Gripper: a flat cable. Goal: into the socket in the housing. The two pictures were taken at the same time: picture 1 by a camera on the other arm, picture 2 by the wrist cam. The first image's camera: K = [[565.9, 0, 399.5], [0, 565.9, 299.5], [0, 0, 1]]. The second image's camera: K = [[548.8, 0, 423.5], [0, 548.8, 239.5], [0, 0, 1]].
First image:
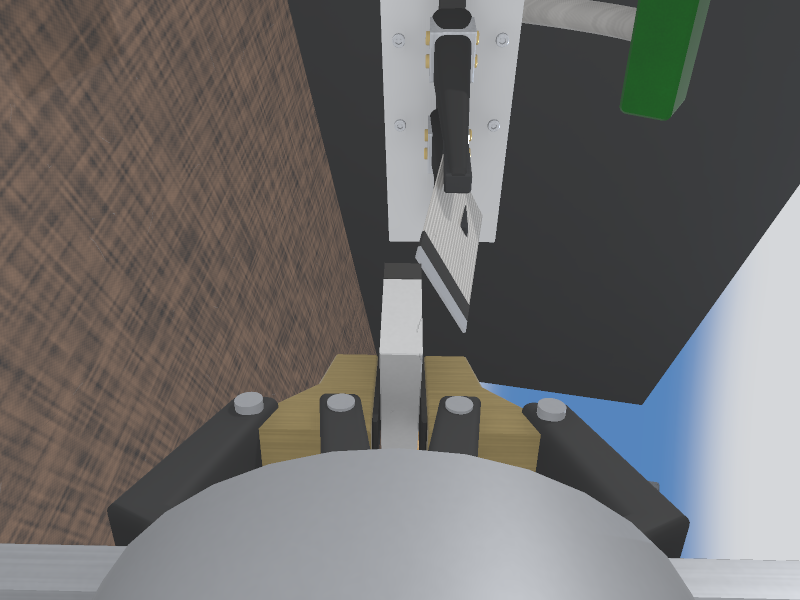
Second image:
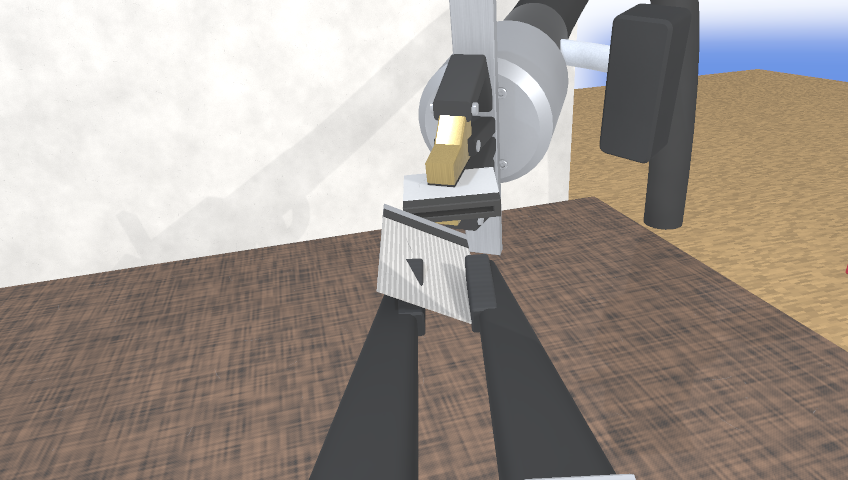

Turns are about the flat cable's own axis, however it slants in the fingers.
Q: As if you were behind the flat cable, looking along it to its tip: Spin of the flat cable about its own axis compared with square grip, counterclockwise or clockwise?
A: Clockwise

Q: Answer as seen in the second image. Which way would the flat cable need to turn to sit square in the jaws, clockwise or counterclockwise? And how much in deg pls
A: Counterclockwise, 27 degrees
